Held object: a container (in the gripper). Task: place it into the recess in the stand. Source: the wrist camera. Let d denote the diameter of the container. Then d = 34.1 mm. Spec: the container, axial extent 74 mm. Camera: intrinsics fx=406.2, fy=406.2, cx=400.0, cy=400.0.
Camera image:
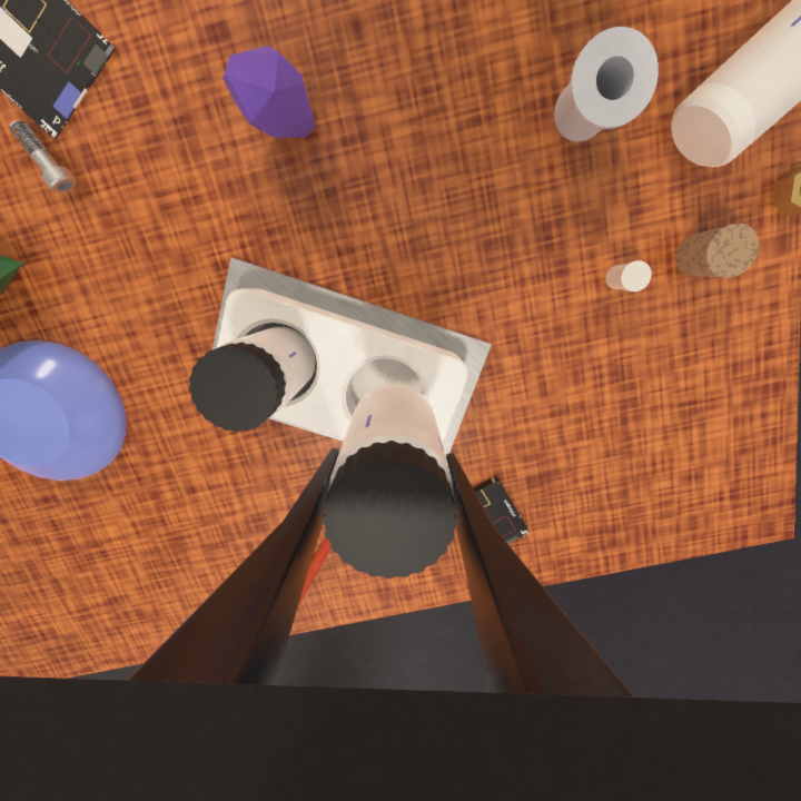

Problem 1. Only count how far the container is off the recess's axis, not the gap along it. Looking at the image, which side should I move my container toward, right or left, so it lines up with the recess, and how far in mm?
Left, 5.2 mm
